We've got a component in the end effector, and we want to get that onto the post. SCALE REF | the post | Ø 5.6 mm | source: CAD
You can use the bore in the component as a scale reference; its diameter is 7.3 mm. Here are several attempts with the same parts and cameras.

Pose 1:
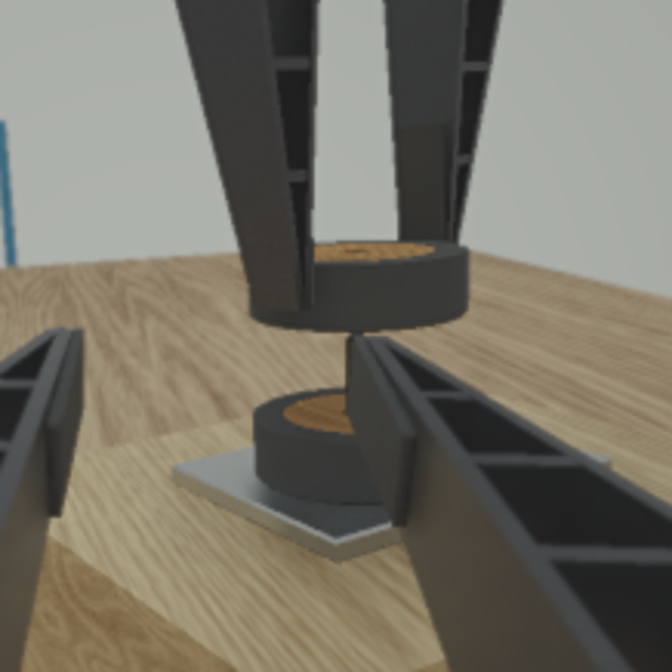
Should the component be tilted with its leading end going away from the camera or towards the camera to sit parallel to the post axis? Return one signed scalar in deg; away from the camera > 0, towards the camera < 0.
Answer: 0
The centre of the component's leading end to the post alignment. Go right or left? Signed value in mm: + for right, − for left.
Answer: 0.0
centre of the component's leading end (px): (356, 313)
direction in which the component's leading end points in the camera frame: [0.05, 0.98, 0.20]

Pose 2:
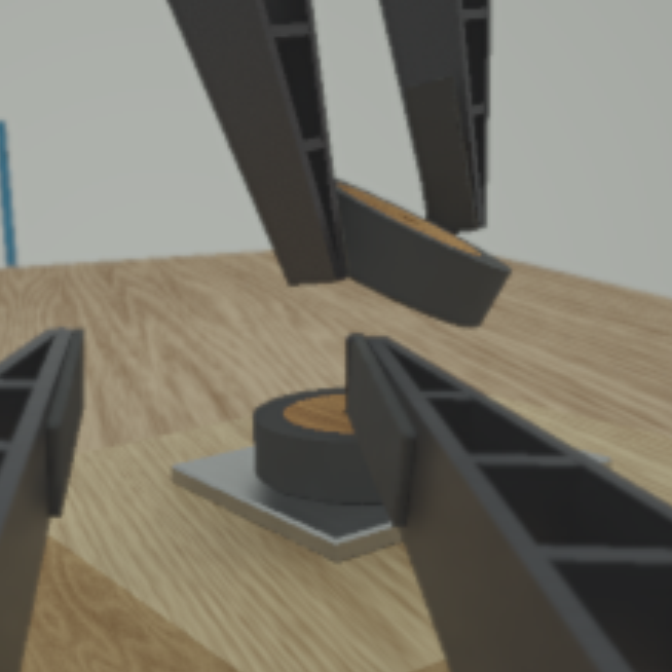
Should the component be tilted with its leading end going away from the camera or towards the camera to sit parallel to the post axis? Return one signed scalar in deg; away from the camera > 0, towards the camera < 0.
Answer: -1
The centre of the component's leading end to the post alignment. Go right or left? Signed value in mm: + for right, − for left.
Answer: -4.6
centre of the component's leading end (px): (377, 275)
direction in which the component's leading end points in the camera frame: [-0.42, 0.86, 0.28]

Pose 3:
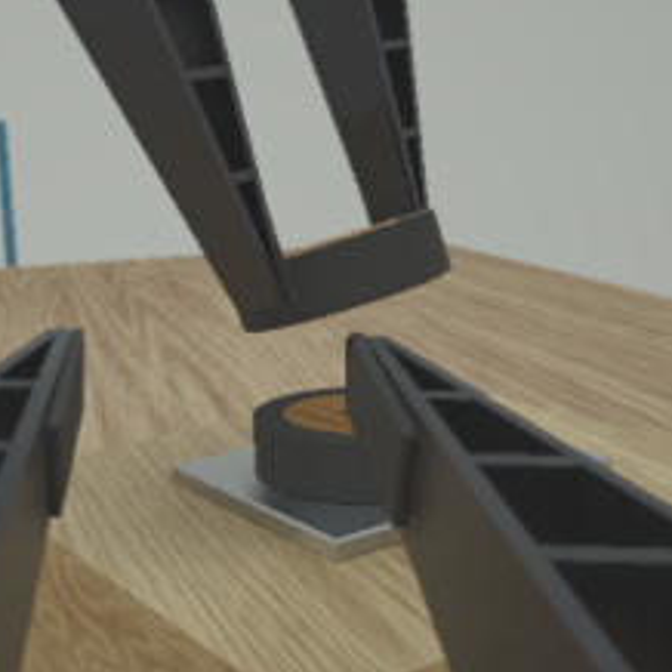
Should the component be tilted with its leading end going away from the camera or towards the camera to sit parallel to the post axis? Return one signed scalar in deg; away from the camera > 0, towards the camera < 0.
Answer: 4
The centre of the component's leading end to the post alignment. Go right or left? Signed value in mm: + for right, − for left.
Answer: 2.3
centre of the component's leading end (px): (346, 301)
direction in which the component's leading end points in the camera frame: [0.31, 0.95, 0.07]

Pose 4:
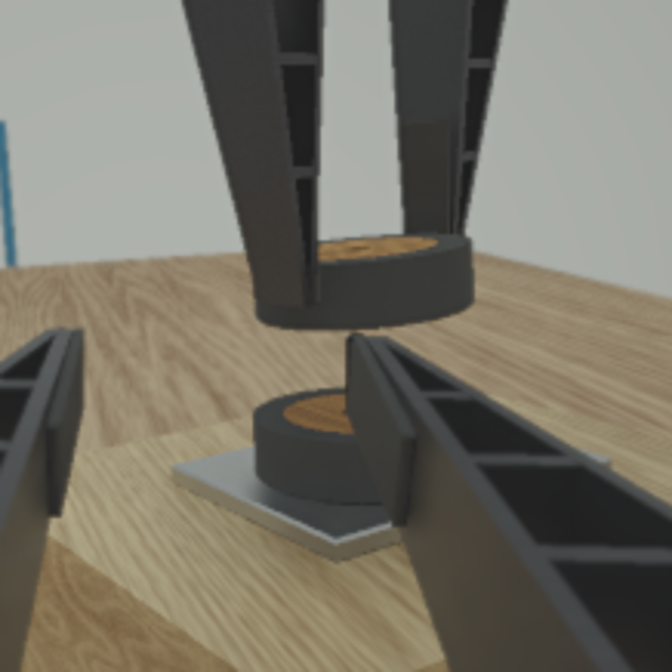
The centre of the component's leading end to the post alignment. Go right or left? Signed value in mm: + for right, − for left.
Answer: -1.4
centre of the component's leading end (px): (363, 310)
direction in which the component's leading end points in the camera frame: [0.11, 0.98, 0.19]

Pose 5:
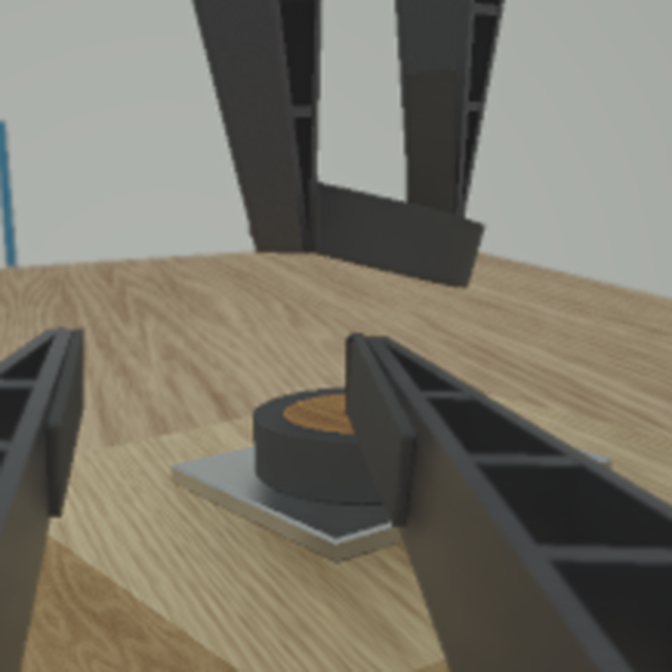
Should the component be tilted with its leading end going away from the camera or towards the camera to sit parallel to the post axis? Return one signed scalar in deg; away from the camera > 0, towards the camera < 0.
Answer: 6
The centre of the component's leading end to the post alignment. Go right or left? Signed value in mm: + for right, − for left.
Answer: 0.1
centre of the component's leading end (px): (355, 262)
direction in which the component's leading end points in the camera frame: [-0.23, 0.96, 0.14]

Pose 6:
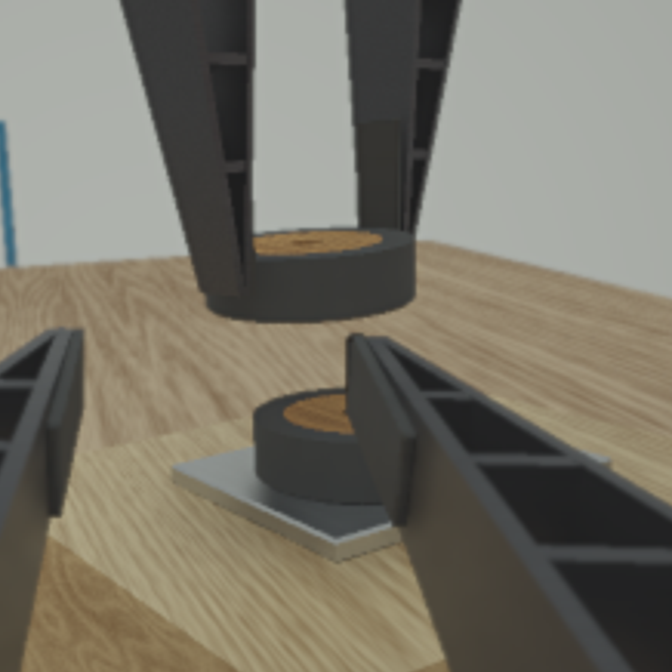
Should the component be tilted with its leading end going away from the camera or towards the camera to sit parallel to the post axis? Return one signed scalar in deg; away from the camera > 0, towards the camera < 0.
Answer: -2
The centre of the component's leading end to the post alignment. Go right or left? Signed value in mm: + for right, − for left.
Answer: 10.6
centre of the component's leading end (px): (309, 301)
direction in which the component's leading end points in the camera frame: [0.07, 0.97, 0.23]

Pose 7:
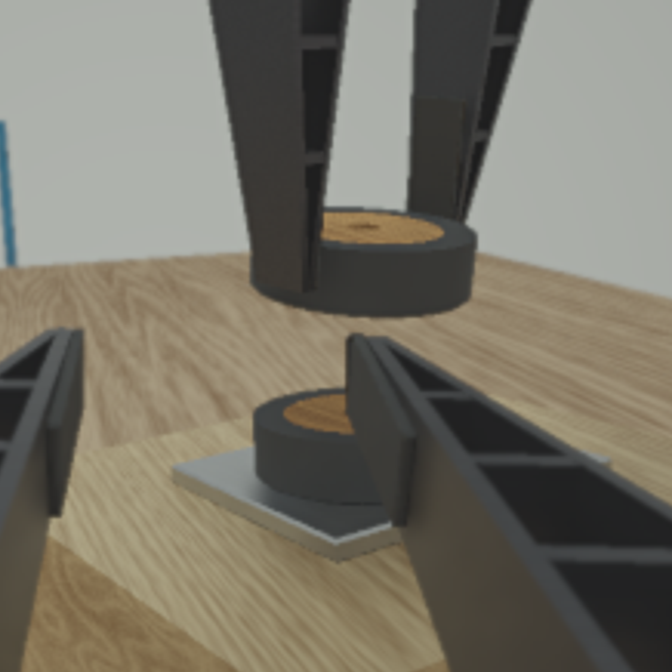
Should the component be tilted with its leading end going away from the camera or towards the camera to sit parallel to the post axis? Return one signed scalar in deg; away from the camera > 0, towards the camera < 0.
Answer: -6
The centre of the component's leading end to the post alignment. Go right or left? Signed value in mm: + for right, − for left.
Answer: -0.4
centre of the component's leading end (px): (358, 288)
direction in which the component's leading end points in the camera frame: [-0.02, 0.95, 0.31]

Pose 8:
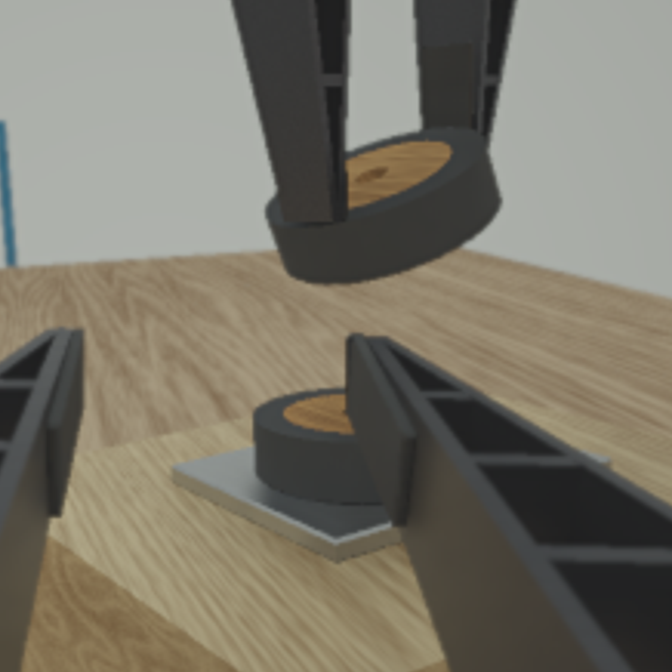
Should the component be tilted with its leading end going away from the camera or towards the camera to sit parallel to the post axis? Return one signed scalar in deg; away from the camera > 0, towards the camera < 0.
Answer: -16
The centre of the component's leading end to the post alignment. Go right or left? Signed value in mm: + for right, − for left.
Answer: -7.4
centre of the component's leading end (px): (390, 233)
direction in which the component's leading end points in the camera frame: [0.37, 0.85, 0.38]
